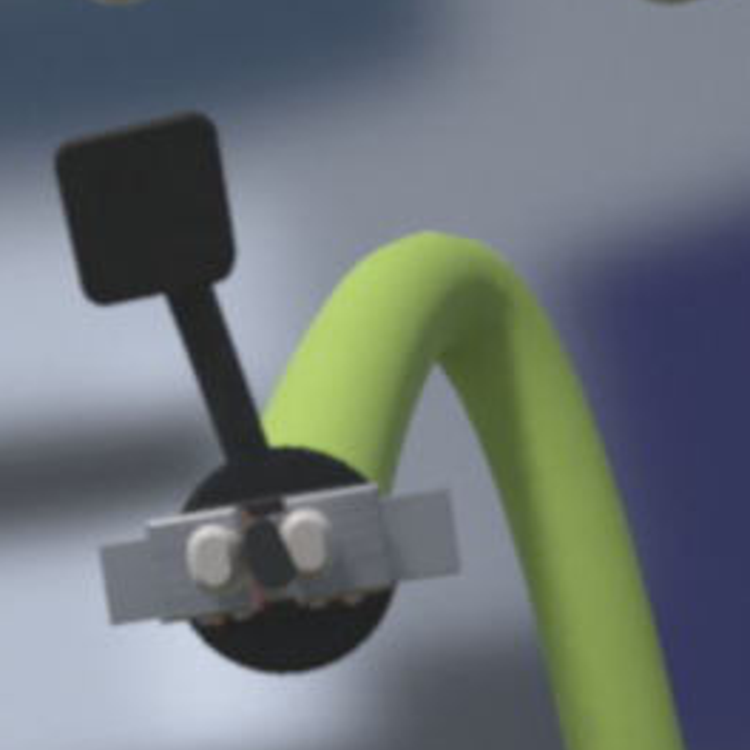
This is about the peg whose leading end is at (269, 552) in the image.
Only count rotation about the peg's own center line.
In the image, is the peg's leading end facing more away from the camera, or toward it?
toward
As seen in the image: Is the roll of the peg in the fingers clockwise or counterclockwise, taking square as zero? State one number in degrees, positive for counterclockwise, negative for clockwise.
16
